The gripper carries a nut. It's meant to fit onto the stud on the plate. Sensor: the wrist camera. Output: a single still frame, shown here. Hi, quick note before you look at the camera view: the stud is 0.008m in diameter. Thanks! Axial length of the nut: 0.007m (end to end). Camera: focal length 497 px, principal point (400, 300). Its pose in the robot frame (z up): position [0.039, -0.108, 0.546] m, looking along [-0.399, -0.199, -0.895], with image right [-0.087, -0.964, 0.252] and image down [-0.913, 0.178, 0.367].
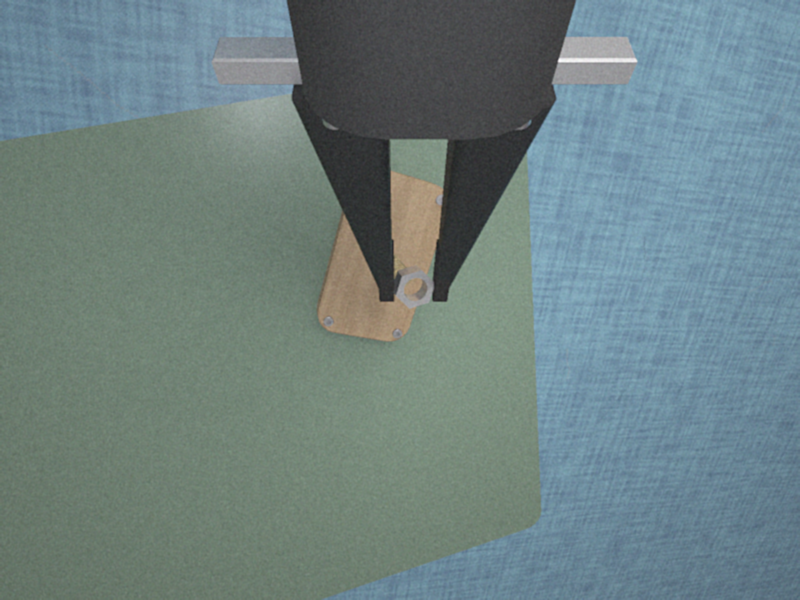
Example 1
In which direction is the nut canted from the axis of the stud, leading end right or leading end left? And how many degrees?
0 degrees
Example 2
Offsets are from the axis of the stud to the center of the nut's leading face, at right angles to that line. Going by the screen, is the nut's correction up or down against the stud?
The correction is down on the screen.
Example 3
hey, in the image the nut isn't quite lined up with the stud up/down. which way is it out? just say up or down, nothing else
up
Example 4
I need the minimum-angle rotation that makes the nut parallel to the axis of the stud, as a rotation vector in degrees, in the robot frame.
[0, 0, 0]
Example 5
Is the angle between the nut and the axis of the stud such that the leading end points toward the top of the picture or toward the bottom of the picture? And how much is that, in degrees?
0 degrees
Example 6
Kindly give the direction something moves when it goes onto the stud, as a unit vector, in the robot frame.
[0.00, 0.00, -1.00]
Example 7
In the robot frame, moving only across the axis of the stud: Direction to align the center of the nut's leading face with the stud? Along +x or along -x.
-x
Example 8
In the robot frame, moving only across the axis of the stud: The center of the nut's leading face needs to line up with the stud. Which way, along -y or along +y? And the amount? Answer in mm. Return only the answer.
0.2 mm +y
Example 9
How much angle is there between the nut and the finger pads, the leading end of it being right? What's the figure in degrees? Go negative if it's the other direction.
-15
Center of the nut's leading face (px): (410, 283)
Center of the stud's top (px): (402, 278)
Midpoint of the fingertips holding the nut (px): (413, 294)
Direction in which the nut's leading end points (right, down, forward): [-0.26, -0.36, 0.90]
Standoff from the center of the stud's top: 10.9 mm
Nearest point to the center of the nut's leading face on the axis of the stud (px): (410, 287)
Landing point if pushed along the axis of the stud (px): (402, 273)
